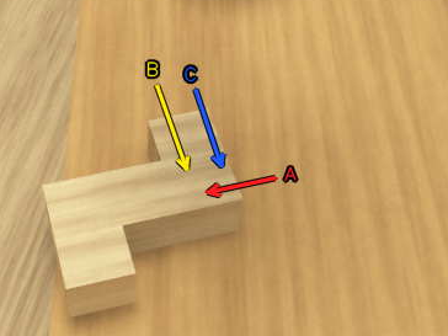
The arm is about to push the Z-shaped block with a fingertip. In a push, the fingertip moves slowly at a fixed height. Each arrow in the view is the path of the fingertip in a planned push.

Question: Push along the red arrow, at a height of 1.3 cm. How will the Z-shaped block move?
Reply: It slides along with almost no turn.

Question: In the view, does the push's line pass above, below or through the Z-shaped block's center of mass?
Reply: Through it

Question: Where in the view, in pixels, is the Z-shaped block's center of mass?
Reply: (142, 208)

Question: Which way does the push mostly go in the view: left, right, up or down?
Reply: left
